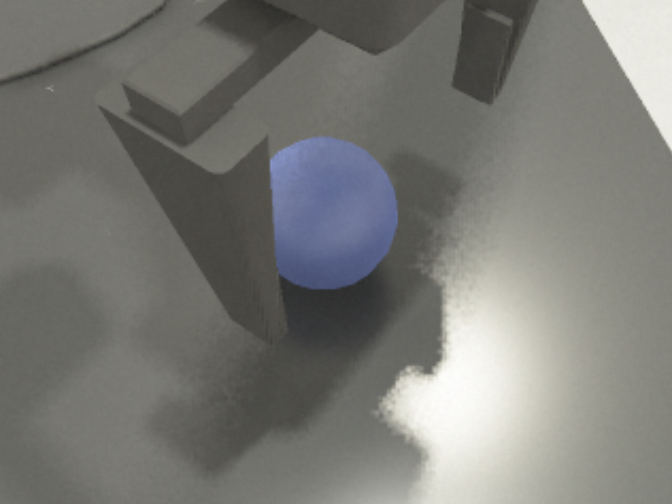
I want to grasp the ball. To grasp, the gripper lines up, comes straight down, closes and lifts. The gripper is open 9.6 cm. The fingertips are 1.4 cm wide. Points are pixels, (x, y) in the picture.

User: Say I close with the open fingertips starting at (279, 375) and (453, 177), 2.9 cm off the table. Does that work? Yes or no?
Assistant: No
